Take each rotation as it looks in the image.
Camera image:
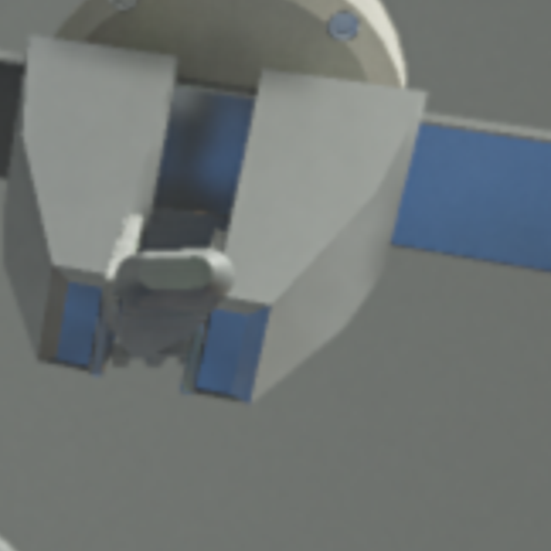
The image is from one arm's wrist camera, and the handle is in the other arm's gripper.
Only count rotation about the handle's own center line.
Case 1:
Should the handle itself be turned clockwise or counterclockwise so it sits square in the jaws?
clockwise

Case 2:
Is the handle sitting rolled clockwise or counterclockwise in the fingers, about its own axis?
counterclockwise
